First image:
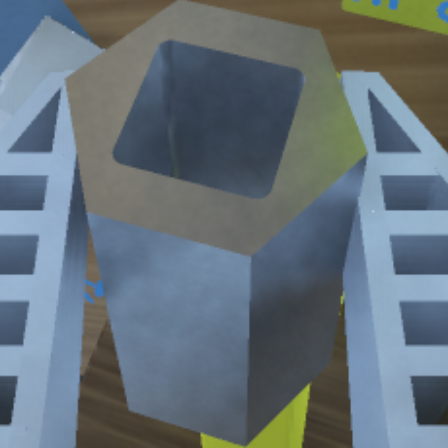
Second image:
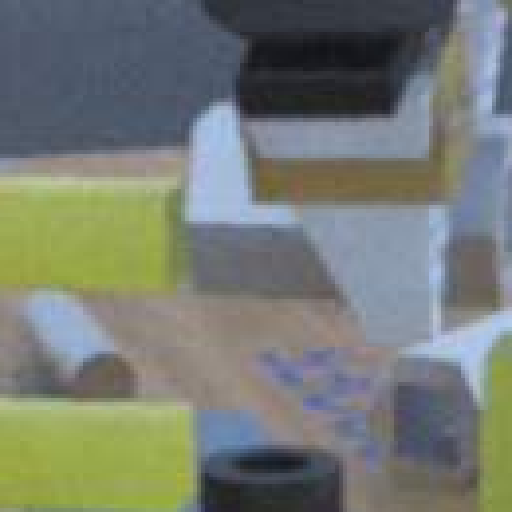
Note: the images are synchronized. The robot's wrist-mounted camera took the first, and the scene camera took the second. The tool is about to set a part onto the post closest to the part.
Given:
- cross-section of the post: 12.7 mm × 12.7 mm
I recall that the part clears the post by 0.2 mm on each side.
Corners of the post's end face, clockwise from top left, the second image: (165, 196), (187, 178), (189, 273), (168, 293)
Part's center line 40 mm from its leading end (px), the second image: (492, 212)
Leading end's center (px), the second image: (204, 199)
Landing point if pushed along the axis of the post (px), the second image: (183, 199)
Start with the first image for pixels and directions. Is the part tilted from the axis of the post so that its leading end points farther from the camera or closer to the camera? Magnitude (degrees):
Closer, 1 degree
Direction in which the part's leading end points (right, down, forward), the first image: [0.01, 0.67, 0.74]
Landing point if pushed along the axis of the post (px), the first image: (218, 340)
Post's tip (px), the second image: (177, 235)
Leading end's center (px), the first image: (217, 330)
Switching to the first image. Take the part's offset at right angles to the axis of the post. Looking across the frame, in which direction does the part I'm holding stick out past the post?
To the left.
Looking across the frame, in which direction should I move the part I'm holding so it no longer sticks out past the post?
To the right.
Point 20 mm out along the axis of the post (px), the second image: (321, 238)
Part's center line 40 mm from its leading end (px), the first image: (211, 131)
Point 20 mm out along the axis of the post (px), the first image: (260, 237)
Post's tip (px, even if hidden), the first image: (258, 316)
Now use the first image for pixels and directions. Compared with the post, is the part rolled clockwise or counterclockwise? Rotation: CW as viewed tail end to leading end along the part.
Counterclockwise
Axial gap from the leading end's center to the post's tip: 3.0 mm
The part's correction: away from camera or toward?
Away from the camera.
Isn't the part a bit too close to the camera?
Yes
